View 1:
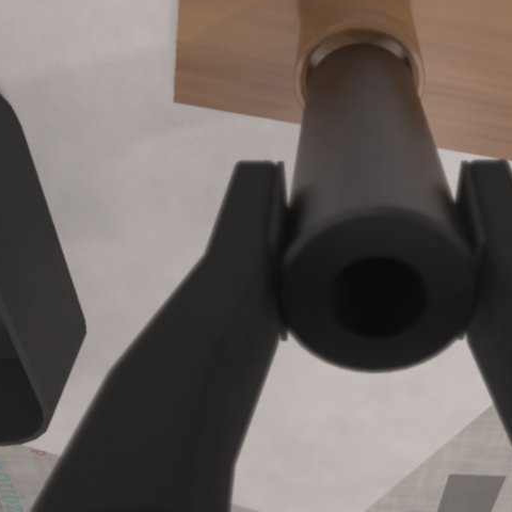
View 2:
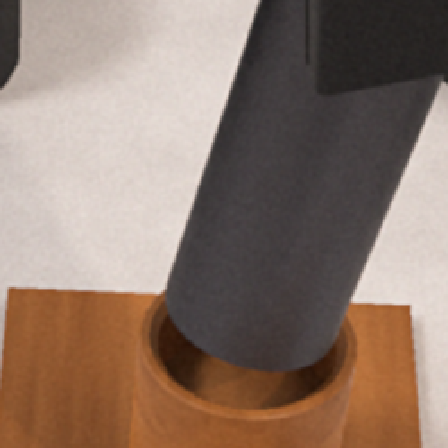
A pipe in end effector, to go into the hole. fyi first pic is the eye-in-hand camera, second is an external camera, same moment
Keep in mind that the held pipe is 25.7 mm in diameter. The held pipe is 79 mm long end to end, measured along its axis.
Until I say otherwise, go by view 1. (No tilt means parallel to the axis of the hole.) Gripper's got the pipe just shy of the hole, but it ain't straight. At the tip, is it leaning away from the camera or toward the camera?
Away
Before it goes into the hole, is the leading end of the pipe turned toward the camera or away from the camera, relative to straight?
away
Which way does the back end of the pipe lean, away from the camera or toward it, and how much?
Toward the camera, 10 degrees.
